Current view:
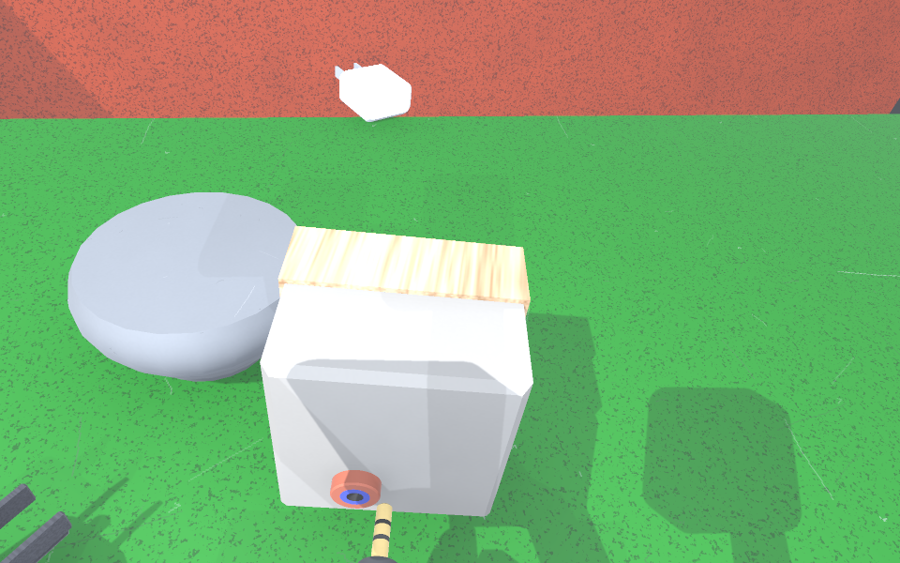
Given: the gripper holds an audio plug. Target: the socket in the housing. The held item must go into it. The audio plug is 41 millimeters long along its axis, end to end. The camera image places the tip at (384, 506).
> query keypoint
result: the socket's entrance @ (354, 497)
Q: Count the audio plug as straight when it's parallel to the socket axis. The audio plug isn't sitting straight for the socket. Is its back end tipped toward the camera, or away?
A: Toward
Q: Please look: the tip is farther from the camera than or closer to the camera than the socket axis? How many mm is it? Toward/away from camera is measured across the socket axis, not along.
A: 0.4 mm farther
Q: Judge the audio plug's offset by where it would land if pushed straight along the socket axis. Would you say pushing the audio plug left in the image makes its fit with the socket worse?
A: No
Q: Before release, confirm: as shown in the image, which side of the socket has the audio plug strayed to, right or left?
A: Right
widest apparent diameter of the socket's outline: 17 px
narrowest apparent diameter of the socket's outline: 8 px
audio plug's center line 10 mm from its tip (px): (380, 548)
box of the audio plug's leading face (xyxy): [379, 502, 390, 509]
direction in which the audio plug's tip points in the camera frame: [0.00, -0.59, 0.81]
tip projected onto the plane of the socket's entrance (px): (385, 500)
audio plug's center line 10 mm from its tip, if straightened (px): (380, 551)
